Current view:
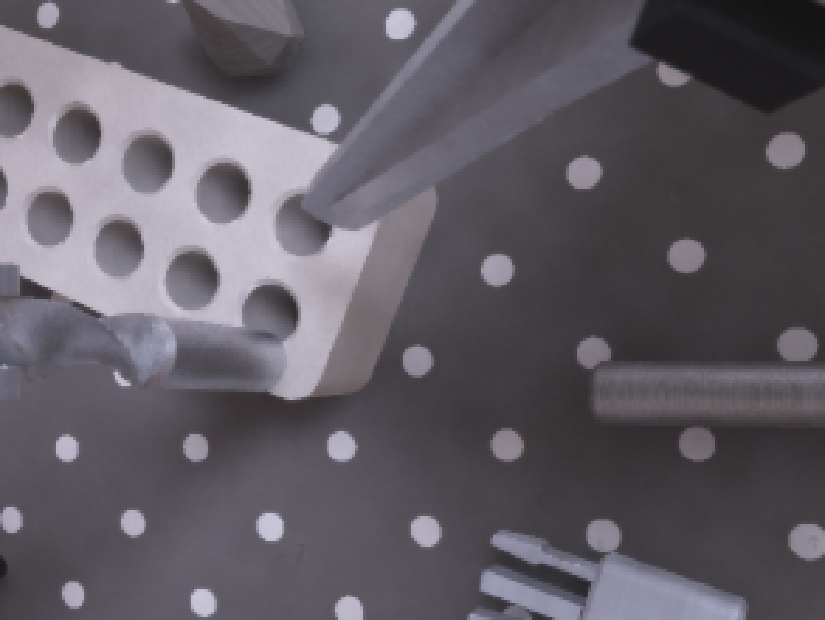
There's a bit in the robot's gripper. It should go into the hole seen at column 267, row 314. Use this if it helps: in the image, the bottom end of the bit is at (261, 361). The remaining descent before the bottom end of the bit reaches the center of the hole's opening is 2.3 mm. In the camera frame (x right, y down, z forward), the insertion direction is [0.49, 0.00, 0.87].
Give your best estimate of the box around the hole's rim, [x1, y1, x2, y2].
[239, 283, 296, 346]
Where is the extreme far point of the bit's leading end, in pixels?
(238, 361)
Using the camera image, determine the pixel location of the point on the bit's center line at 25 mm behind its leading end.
(195, 355)
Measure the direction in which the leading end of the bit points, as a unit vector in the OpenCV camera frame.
[0.48, 0.06, 0.88]
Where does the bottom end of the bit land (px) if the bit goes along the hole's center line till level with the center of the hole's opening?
(266, 361)
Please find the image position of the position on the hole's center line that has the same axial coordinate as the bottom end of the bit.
(261, 314)
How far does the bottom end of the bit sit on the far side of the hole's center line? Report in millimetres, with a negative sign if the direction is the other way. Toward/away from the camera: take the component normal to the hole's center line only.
0
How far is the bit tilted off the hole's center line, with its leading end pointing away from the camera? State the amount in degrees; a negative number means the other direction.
0.6
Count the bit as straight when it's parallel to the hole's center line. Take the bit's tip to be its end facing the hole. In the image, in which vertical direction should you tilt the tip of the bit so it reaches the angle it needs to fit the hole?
Up
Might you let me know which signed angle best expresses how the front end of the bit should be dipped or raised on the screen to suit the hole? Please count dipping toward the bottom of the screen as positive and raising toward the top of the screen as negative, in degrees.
-3.4°
